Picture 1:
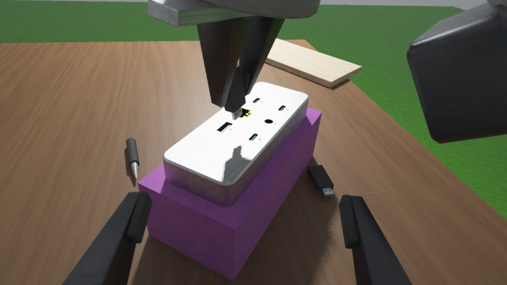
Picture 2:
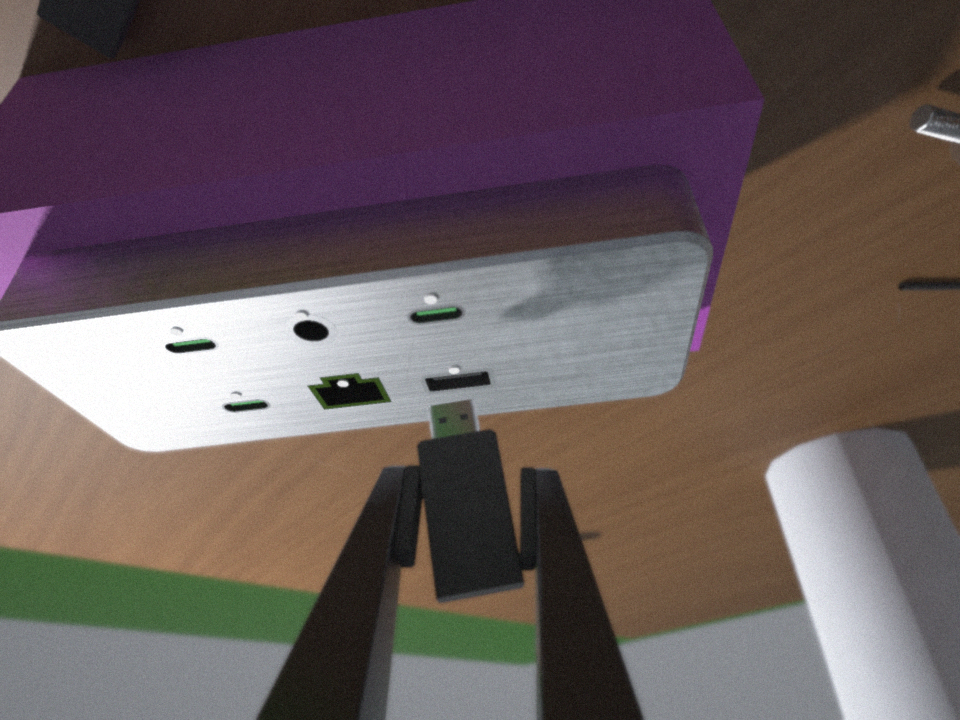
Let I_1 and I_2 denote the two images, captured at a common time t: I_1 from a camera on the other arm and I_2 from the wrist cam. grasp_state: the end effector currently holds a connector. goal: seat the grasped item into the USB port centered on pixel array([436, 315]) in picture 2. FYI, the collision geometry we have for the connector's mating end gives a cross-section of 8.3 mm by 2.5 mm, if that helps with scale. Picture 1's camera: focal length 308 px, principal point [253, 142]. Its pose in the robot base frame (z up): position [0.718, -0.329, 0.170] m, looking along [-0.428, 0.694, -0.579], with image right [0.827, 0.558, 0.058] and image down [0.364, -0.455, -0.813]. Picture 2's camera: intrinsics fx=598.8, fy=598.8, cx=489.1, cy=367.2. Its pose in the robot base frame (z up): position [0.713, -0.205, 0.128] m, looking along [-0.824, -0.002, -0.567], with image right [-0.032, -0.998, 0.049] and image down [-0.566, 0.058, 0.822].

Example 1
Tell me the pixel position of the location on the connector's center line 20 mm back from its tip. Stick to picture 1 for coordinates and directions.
[232, 87]
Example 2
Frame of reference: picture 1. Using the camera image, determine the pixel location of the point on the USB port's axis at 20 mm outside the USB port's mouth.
[255, 108]
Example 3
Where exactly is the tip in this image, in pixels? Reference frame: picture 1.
[237, 116]
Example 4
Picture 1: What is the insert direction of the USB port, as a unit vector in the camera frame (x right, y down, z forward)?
[-0.06, 0.81, 0.58]
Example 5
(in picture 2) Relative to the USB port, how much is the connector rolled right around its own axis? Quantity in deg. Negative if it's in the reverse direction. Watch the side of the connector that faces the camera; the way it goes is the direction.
6
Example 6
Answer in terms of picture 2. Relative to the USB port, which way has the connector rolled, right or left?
Right
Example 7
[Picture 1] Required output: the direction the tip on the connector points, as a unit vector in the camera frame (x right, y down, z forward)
[0.12, 0.79, 0.60]
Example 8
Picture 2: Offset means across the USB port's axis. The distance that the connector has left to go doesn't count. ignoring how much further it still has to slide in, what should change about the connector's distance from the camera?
make it closer
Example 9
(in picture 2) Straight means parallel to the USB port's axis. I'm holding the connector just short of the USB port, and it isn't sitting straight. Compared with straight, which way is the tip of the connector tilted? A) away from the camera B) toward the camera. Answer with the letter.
B
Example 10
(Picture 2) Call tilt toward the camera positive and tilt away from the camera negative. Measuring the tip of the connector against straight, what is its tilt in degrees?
+7°
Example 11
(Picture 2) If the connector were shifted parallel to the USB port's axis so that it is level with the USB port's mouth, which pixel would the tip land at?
[450, 354]
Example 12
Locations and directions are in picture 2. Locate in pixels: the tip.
[451, 403]
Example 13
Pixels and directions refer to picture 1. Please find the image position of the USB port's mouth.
[253, 137]
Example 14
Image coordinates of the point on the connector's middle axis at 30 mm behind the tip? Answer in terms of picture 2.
[479, 583]
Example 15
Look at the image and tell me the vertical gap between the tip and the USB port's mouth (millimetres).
10.7 mm
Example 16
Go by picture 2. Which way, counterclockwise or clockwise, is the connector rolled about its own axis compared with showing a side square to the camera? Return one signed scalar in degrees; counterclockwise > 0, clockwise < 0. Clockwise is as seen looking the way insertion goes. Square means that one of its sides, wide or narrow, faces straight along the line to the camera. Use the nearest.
0
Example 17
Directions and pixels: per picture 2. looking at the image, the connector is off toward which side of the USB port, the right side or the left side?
the right side
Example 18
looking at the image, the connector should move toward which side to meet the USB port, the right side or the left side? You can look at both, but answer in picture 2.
the left side
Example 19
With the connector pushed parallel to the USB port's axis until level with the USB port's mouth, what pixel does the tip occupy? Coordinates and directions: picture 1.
[237, 131]
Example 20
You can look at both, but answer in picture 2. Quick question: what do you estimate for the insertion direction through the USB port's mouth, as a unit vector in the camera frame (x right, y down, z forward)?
[-0.05, -0.82, 0.57]
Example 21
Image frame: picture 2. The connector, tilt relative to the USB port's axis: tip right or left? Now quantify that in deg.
Left, 7 degrees
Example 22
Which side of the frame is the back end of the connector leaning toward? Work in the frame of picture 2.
Right
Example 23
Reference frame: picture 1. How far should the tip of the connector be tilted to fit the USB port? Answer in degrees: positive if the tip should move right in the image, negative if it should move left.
-10°
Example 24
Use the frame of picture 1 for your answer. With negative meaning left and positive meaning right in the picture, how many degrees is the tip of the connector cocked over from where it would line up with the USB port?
10°
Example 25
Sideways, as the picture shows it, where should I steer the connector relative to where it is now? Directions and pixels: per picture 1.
Further right
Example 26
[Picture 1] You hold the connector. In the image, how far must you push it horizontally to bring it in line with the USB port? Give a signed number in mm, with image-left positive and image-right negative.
-10.3 mm
